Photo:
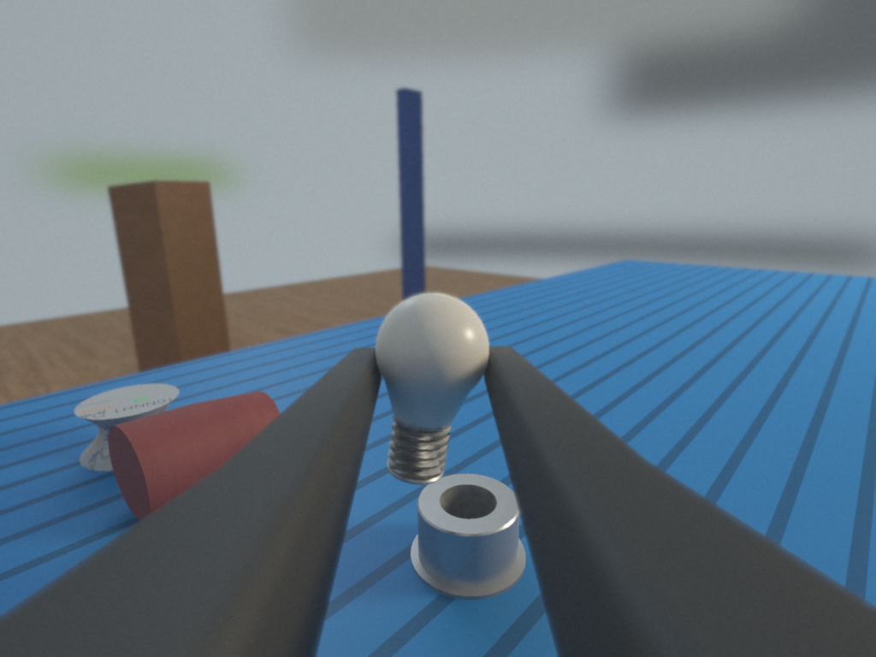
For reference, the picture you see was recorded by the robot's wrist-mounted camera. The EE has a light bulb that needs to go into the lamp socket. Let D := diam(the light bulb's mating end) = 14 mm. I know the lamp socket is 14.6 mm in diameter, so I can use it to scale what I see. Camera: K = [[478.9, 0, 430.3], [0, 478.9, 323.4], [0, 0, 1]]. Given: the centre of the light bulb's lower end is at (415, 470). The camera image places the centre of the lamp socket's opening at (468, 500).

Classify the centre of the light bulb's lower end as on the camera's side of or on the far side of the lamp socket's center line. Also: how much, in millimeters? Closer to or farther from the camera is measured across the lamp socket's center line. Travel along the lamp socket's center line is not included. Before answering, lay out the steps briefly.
Lower end at (415, 470), lamp socket at (468, 500)
Gap along the axis ≈ 12.7 mm
Pushed straight in, it lands at (416, 517)
Its miss has a component of 16.5 px towards the camera
Scale that way ≈ 2.49 px/mm
Offset = 16.5 / 2.49 = 6.6 mm
=> 6.6 mm to the camera's side
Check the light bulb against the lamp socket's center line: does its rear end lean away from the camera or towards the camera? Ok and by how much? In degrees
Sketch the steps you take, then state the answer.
If it were straight, the light bulb would be seen about 59° from end-on
It's seen about 61° from end-on
Its rear end leans 61 - 59 = 2° away from the camera, so its lower end points towards the camera
=> 2 degrees away
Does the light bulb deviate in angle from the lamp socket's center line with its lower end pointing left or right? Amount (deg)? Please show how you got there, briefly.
Lower end at (415, 470)
30 mm back along its center line: (432, 348)
If it were straight, that would be at (412, 348)
The difference has a component of 20.0 px right
At about 4.5 px/mm, that's 20.0 / 4.5 = 4.4 mm
Its rear end leans asin(4.4 / 30) = 8° that way, so its lower end points left
=> 8 degrees left
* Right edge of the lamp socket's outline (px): (496, 500)
